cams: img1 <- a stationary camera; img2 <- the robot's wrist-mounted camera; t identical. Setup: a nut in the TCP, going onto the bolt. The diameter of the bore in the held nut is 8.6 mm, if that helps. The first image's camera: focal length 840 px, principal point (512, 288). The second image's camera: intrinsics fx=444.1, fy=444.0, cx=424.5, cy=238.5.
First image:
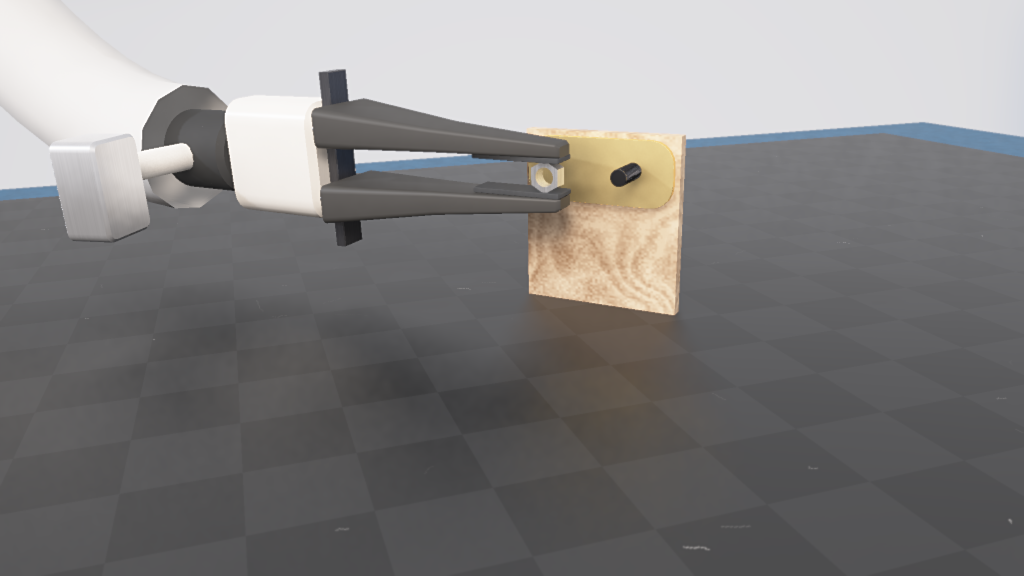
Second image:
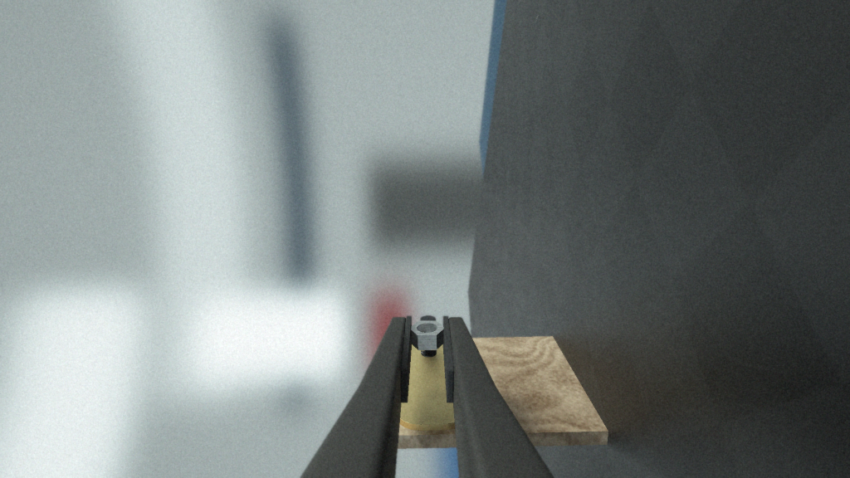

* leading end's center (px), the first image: (551, 174)
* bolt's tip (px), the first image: (618, 178)
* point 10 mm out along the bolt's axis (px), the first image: (609, 182)
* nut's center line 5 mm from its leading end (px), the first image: (546, 176)
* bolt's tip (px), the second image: (427, 318)
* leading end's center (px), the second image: (427, 342)
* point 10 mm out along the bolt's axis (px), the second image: (427, 299)
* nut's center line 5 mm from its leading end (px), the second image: (427, 331)
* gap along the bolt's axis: 3.1 mm
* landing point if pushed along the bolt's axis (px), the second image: (427, 349)
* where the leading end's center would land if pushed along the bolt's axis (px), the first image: (554, 173)
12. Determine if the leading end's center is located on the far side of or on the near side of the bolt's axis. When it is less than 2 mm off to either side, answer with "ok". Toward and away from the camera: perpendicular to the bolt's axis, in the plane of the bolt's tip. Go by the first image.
far side
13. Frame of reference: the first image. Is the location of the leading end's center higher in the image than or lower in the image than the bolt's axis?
higher
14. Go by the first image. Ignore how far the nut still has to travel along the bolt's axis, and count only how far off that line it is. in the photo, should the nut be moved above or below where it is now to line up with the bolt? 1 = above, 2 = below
2
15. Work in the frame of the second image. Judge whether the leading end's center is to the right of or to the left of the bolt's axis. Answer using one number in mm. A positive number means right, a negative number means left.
-0.5
